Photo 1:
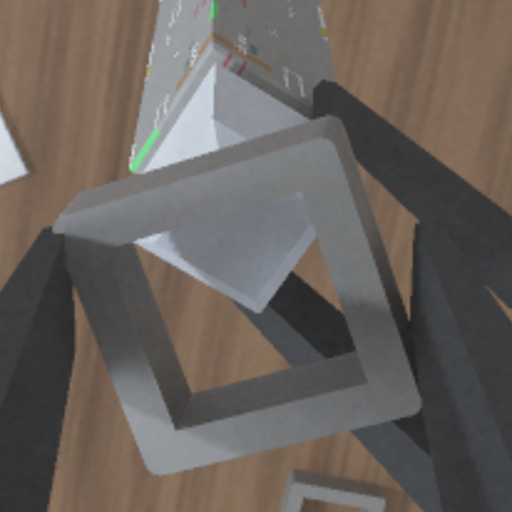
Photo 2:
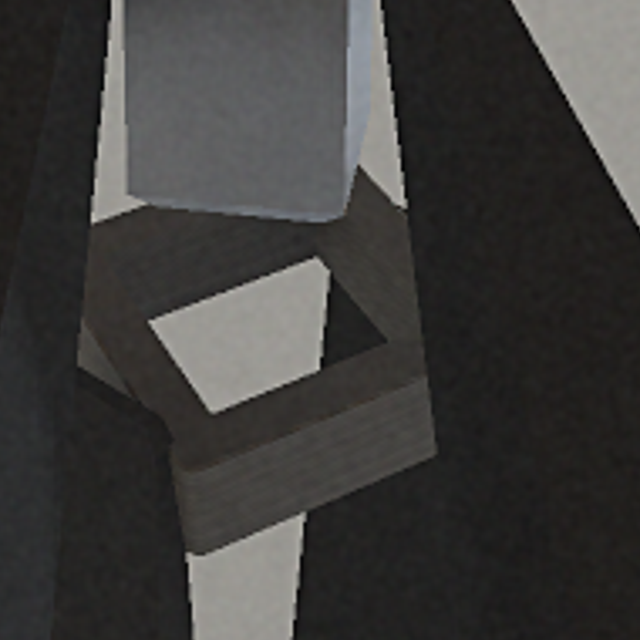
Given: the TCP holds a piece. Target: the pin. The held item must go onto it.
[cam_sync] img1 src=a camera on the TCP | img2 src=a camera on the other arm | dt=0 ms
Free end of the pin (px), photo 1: [236, 226]
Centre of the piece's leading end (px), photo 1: [249, 283]
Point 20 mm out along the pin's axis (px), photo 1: [237, 305]
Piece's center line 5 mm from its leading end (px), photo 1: [242, 300]
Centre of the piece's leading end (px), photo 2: [267, 286]
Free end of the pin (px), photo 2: [253, 174]
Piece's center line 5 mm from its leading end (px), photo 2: [269, 331]
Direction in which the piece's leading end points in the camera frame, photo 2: [-0.06, -0.87, -0.49]
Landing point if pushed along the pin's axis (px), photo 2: [267, 191]
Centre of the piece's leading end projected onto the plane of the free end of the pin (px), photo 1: [248, 249]
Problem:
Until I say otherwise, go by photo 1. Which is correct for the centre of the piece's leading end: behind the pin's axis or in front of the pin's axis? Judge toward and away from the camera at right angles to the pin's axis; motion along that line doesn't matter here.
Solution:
Behind
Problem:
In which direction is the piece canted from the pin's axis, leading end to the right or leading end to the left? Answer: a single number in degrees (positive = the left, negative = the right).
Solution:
-9
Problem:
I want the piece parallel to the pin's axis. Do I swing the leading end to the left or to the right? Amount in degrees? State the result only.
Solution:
Left, 9°
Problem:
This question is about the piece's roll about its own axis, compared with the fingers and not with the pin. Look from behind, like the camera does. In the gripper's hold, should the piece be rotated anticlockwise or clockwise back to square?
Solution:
It should be rotated clockwise by 19 degrees.
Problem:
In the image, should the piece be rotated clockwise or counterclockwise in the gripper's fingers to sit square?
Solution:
clockwise
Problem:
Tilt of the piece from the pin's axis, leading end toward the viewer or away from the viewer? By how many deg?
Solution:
Away, 5°
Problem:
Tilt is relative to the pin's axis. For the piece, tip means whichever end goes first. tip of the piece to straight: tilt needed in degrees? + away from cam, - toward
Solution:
-5°
